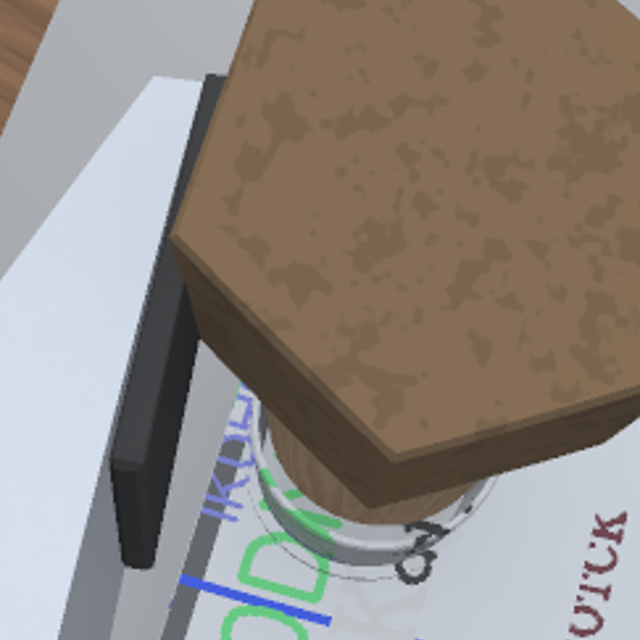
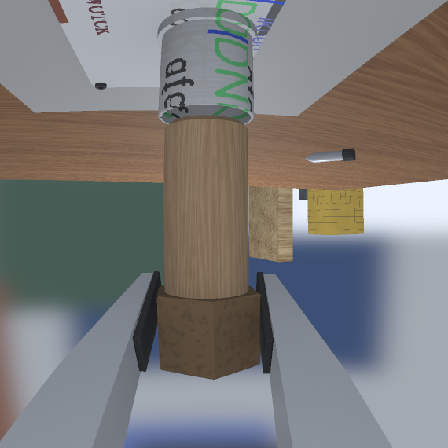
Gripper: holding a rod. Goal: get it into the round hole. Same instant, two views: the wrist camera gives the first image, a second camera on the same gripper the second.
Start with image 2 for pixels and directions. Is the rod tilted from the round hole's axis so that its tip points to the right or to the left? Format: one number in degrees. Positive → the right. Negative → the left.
0
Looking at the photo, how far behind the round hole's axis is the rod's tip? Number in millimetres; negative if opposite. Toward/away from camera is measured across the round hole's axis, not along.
0.5
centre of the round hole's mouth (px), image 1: (381, 421)
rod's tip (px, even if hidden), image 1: (382, 415)
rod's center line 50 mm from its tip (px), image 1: (416, 320)
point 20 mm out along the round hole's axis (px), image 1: (392, 392)
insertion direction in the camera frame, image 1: [-0.04, 0.49, 0.87]
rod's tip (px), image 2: (206, 125)
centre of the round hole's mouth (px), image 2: (206, 118)
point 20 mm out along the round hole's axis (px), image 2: (205, 169)
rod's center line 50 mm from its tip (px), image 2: (206, 257)
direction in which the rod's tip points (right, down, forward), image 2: [0.00, -1.00, 0.02]
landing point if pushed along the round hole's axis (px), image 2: (206, 118)
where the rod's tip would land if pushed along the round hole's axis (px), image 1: (381, 418)
